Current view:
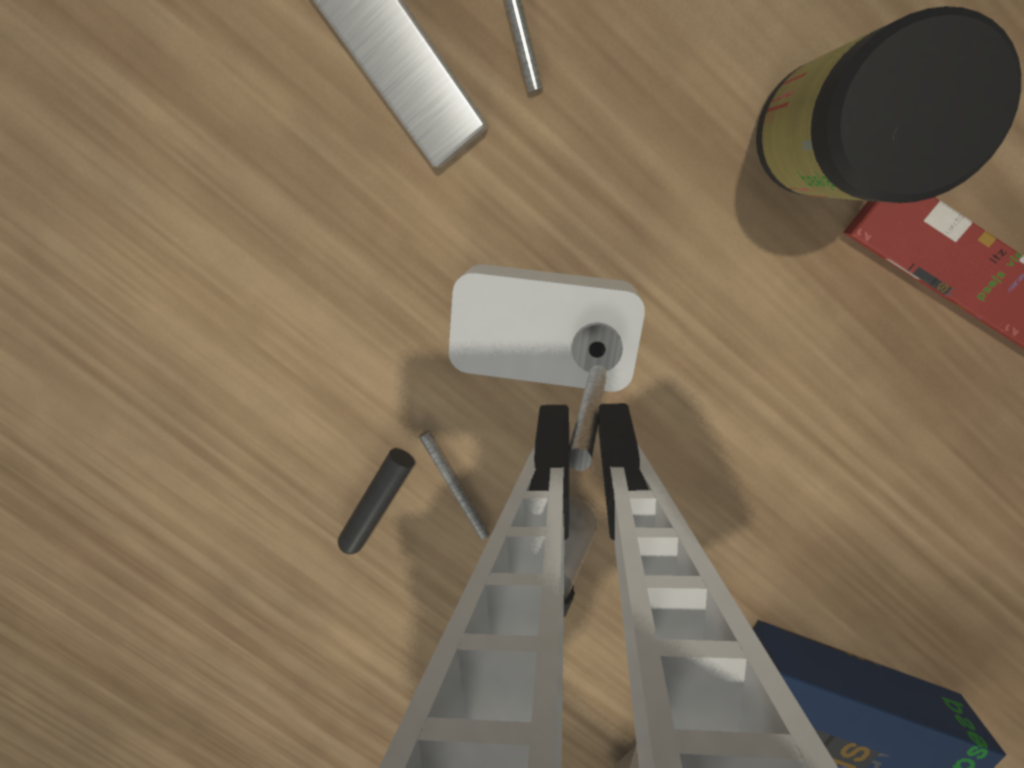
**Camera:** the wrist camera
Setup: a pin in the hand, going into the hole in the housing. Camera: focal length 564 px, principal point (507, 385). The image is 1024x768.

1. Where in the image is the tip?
(598, 373)

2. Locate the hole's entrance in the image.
(597, 349)

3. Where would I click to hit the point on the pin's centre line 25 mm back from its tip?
(590, 408)

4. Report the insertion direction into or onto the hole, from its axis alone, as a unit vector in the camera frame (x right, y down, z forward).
[0.10, -0.35, 0.93]

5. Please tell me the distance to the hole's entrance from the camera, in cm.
18.4 cm

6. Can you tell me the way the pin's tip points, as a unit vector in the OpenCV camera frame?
[0.22, -0.35, 0.91]

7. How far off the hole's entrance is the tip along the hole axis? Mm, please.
25.3 mm

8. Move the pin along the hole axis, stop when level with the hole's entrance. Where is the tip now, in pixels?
(594, 348)

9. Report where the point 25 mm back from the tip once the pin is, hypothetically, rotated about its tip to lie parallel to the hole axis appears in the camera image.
(603, 408)

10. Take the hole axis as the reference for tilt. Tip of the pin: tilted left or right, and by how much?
Right by 6.8°

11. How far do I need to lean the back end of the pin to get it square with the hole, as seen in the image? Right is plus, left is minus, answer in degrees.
6.8°

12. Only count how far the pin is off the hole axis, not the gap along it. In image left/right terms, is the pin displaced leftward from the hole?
Yes

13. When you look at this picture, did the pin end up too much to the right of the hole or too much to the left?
left

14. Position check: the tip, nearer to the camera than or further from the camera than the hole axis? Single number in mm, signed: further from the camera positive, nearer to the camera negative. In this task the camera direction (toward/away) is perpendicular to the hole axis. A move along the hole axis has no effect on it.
-0.6

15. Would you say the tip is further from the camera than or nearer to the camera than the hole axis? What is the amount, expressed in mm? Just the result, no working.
0.6 mm nearer
